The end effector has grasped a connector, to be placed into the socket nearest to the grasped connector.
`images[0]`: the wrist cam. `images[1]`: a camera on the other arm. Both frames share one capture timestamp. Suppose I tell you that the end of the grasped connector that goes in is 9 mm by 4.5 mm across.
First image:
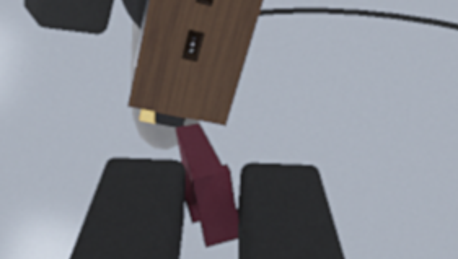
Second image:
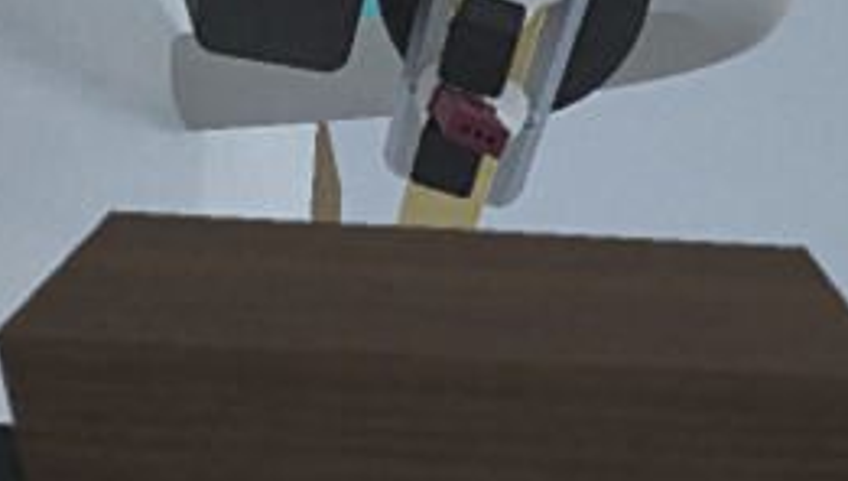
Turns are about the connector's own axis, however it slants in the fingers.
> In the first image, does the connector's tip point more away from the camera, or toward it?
away
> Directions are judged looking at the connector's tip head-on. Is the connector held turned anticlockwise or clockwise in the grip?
clockwise
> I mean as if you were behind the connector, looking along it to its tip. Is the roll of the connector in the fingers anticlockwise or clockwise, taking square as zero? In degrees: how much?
anticlockwise, 11°
